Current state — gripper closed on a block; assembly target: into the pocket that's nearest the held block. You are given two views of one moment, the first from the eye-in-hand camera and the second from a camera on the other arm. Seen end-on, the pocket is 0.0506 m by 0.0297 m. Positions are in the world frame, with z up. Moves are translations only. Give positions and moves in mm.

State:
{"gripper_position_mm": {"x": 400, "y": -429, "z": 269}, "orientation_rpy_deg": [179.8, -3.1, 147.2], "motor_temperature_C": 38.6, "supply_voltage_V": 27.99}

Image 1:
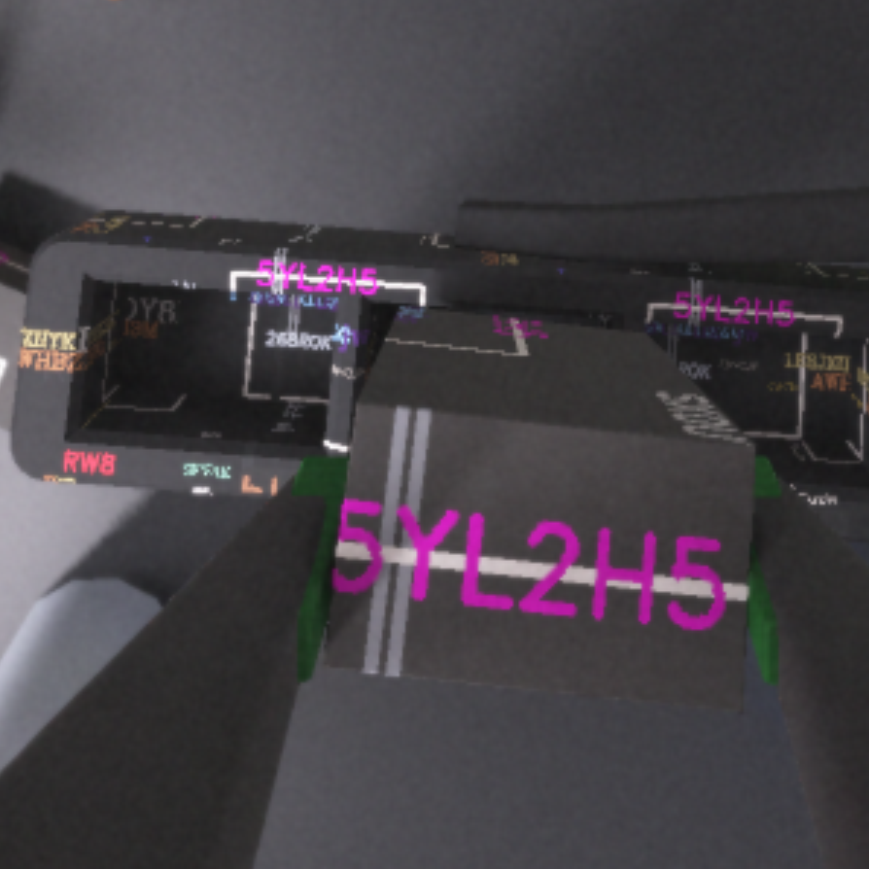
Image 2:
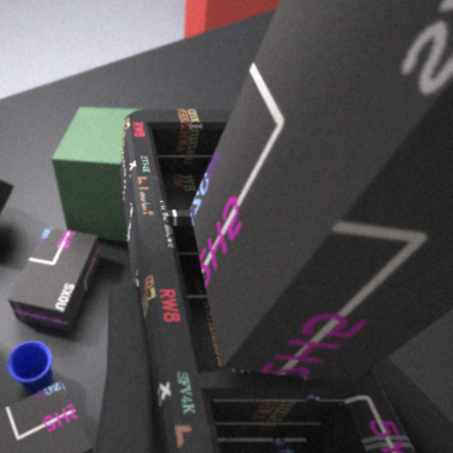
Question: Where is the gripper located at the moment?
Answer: {"x": 400, "y": -429, "z": 269}
